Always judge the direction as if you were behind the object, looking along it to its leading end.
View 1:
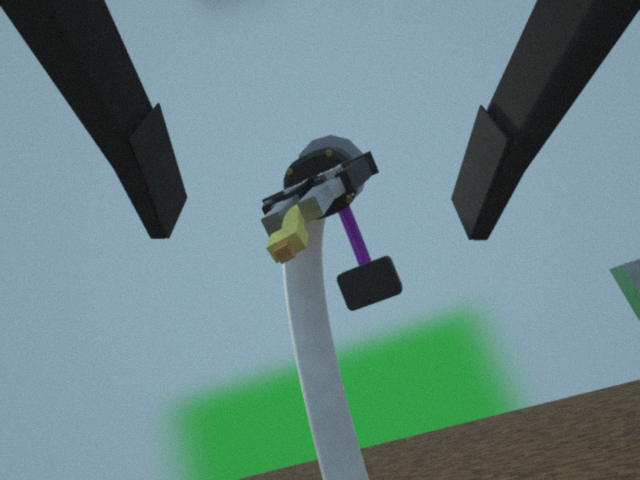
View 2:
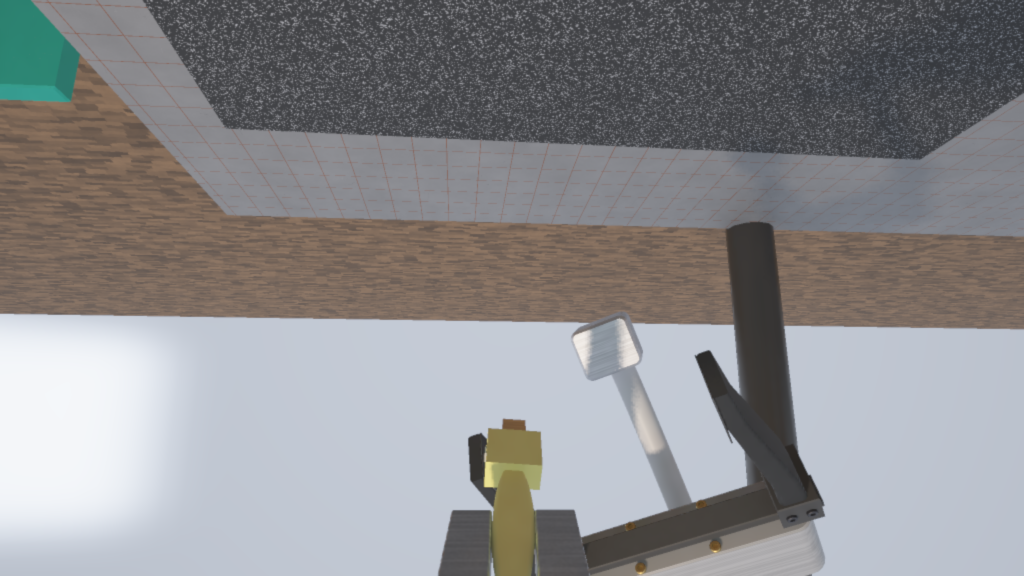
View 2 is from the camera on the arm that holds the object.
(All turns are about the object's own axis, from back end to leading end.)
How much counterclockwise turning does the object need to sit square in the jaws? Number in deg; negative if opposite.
5
